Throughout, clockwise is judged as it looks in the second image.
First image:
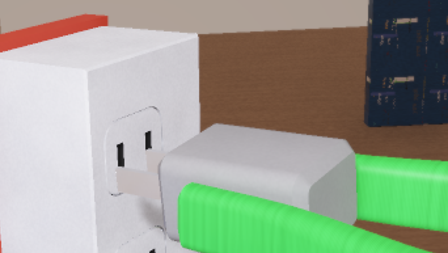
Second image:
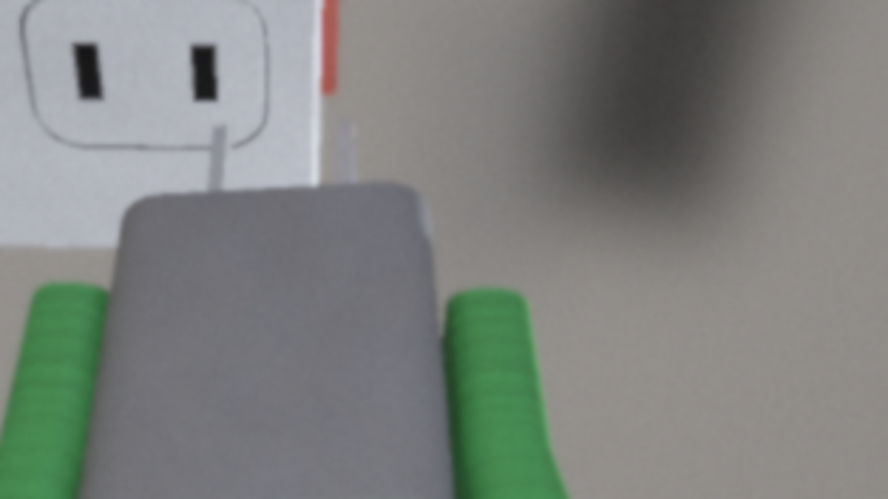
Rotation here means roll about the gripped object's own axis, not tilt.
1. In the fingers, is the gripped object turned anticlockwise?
yes
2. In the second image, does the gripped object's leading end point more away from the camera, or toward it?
away
